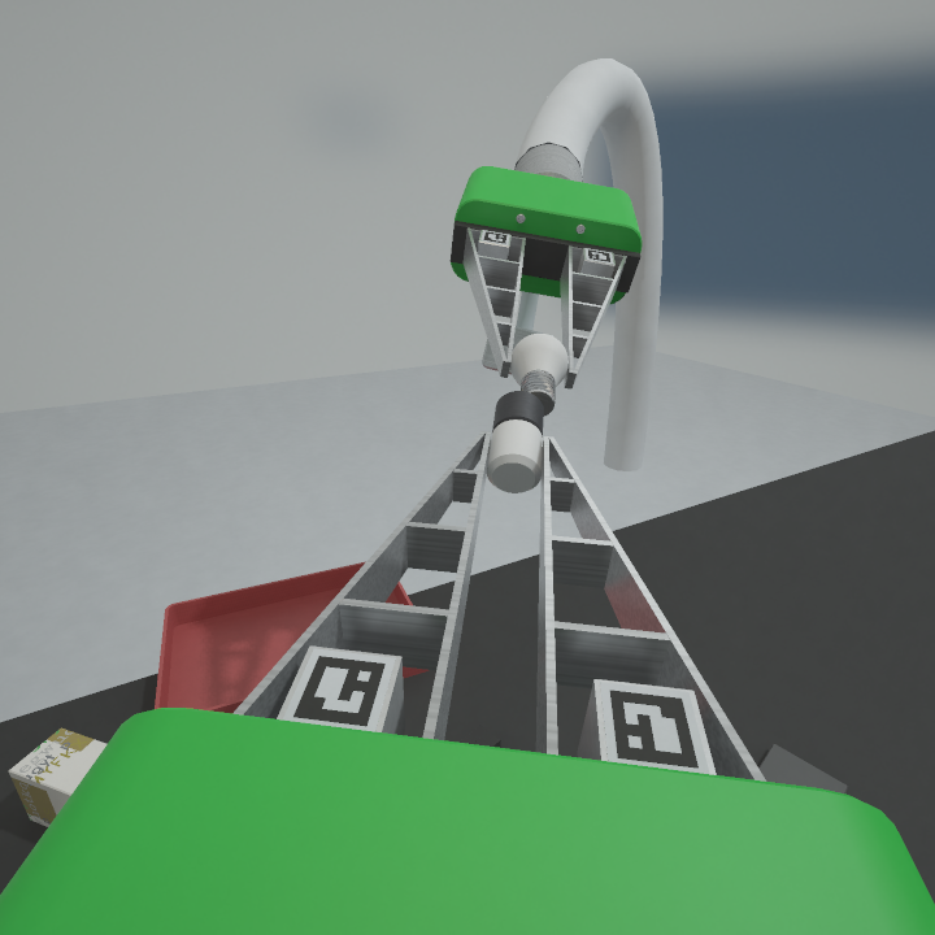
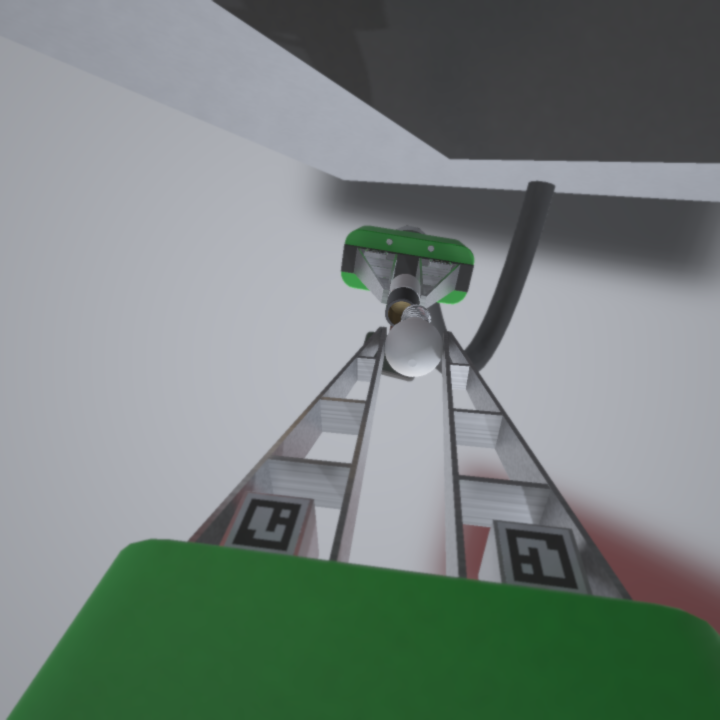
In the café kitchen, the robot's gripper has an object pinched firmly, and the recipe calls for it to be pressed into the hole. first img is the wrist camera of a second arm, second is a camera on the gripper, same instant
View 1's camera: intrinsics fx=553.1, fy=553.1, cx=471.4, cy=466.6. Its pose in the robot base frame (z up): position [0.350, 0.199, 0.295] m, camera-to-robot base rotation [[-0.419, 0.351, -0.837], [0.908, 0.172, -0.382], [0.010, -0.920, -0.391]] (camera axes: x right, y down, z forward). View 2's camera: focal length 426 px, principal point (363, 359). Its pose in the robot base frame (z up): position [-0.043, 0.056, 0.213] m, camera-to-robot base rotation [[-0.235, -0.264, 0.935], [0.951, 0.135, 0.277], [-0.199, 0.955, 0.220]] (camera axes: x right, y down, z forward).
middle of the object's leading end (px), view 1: (537, 404)
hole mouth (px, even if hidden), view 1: (519, 409)
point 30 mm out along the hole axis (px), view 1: (523, 364)
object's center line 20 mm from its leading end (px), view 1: (538, 375)
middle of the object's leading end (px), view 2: (415, 316)
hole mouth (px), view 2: (401, 314)
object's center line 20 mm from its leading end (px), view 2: (414, 336)
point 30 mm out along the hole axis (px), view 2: (397, 343)
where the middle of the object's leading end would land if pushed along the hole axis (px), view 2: (416, 306)
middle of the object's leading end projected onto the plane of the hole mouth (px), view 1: (536, 423)
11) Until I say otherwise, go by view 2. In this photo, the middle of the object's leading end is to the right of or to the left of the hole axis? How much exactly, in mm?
right, 7 mm
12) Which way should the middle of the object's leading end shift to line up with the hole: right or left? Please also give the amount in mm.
left, 7 mm
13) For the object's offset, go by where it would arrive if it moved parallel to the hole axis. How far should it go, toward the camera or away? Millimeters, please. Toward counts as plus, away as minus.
-5 mm
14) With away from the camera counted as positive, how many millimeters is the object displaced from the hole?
-5 mm
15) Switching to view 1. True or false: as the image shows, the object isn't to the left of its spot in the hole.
True
